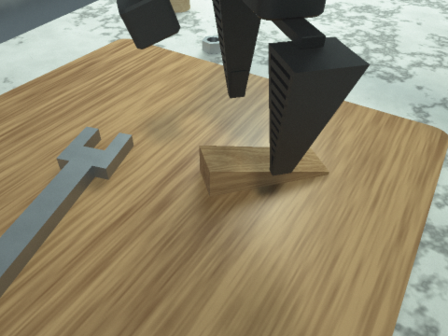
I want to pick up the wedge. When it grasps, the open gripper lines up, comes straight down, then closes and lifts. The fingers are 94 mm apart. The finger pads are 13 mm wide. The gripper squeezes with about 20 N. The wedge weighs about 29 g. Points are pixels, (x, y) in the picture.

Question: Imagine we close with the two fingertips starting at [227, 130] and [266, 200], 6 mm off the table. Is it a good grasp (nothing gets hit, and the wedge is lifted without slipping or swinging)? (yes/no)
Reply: yes
